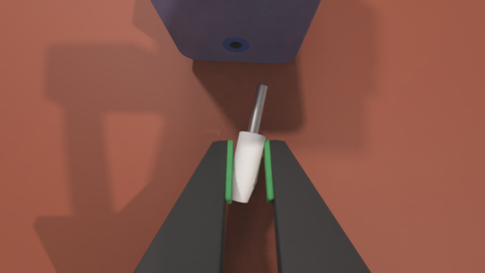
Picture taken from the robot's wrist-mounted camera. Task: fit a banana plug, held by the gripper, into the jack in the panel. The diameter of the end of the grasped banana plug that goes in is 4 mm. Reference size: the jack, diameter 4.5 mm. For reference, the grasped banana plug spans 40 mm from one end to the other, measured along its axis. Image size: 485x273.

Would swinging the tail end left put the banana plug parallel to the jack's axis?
no
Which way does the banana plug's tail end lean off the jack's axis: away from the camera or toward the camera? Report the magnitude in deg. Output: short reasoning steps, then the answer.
If it were straight, the banana plug would be seen about 69° from end-on
It's seen about 69° from end-on
Its tail end leans 69 - 69 = 0°
Final answer: 0°
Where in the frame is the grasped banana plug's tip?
(262, 85)
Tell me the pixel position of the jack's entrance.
(235, 45)
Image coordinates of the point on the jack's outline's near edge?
(235, 41)
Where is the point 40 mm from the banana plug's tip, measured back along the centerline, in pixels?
(239, 199)
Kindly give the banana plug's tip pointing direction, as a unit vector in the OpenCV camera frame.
[0.21, -0.97, 0.13]
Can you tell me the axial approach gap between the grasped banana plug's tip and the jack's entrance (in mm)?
14.2 mm
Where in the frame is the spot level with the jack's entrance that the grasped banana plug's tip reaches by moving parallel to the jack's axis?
(264, 47)
